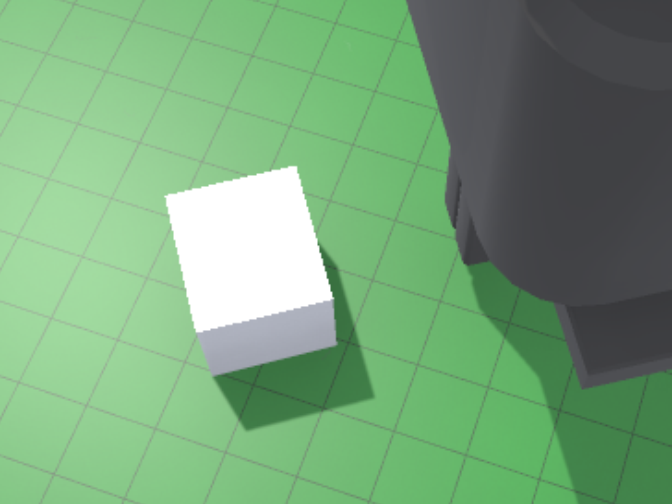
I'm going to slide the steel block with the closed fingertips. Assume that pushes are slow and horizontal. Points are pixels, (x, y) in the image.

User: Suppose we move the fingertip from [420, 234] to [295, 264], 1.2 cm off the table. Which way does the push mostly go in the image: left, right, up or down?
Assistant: left

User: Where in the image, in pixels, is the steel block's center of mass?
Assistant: [253, 272]

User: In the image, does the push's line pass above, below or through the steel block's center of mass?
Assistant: Through it

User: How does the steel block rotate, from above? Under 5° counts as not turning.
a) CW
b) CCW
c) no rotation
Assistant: c
